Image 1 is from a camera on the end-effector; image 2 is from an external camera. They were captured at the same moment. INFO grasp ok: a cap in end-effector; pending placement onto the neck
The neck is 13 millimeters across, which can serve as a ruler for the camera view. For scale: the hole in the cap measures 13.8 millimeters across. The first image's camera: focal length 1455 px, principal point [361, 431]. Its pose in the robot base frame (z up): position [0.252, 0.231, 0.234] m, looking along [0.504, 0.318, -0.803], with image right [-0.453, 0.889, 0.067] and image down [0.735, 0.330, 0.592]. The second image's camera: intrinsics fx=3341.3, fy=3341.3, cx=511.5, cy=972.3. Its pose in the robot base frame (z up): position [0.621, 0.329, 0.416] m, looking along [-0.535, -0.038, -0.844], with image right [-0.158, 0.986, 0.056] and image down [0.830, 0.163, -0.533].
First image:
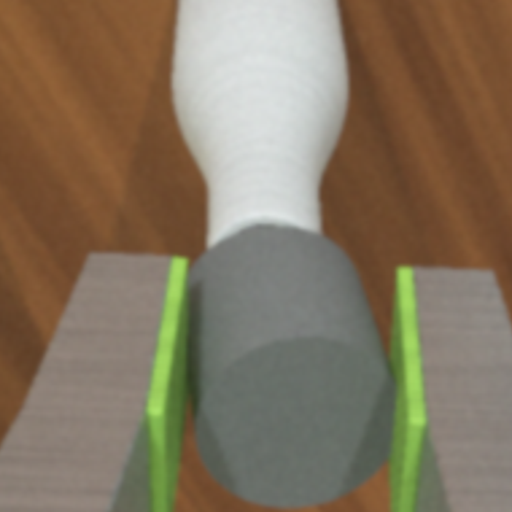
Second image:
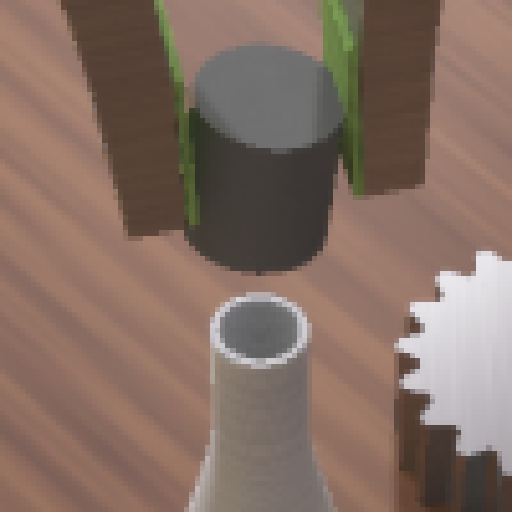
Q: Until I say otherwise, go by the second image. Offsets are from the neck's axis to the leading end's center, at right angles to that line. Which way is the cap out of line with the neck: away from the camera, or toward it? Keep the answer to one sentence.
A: It is out of line away from the camera.
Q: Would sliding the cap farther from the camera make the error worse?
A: Yes
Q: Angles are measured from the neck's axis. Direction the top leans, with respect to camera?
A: Away from the camera.
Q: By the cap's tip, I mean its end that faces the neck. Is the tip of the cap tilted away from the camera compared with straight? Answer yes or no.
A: no
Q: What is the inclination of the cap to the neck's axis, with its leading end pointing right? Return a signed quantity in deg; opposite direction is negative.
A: -5.9
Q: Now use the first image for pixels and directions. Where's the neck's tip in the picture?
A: [265, 266]
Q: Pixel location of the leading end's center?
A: [270, 306]
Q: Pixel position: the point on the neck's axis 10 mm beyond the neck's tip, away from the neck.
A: [267, 313]
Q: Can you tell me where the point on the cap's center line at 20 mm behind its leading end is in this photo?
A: [298, 420]
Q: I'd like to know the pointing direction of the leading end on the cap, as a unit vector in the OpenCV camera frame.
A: [-0.17, -0.58, 0.80]
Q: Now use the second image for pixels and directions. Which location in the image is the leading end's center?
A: [253, 224]
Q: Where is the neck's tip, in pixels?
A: [259, 329]
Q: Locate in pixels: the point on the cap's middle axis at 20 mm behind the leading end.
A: [269, 102]
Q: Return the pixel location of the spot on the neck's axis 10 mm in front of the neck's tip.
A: [259, 274]
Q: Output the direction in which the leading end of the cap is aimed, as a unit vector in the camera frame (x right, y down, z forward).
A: [-0.16, 0.56, 0.81]
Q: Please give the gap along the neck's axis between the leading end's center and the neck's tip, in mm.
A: 15 mm
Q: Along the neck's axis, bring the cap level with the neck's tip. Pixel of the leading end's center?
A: [254, 307]
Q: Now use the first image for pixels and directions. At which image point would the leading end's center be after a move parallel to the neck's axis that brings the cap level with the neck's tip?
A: [268, 234]
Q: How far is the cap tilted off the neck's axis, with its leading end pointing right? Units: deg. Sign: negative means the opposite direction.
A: -6.2
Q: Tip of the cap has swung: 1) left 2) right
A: 1
